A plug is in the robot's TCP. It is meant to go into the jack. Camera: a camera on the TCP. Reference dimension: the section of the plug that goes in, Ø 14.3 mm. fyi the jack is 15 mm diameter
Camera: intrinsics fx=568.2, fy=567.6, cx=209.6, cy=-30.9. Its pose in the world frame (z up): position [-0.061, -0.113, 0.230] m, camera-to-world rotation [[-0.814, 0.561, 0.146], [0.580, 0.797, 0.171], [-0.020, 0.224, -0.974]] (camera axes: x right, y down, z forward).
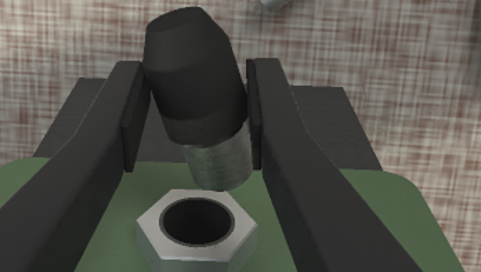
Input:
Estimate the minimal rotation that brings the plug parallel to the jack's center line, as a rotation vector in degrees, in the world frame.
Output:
[1, -1, -19]
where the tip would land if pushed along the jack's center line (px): (226, 223)
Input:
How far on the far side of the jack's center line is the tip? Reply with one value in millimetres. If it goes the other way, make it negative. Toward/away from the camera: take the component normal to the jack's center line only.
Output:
-0.4
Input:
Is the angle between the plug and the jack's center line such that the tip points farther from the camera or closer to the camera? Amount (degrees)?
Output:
farther, 1°
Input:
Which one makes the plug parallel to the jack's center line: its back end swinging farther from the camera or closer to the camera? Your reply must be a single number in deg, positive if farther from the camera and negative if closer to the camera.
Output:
1
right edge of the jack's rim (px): (231, 222)
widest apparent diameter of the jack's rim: 69 px
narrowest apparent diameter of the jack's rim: 45 px
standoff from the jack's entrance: 11.4 mm
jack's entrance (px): (197, 220)
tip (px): (228, 176)
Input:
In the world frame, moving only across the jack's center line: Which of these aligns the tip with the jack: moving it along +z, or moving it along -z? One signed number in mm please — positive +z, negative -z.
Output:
-0.4
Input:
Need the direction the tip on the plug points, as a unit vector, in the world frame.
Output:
[0.32, 0.95, -0.02]
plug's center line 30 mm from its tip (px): (185, 49)
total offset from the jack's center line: 6.3 mm
